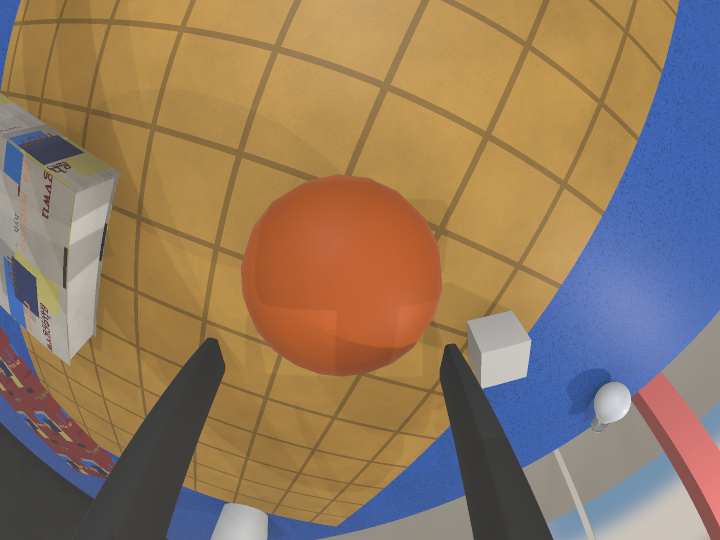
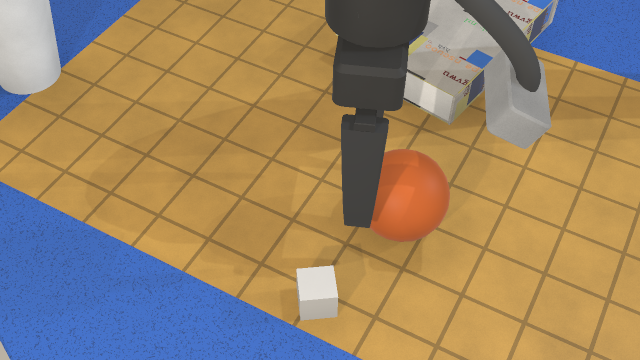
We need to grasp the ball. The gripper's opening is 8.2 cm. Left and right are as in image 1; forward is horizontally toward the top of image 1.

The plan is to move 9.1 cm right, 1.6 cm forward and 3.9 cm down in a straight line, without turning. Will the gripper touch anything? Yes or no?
Yes
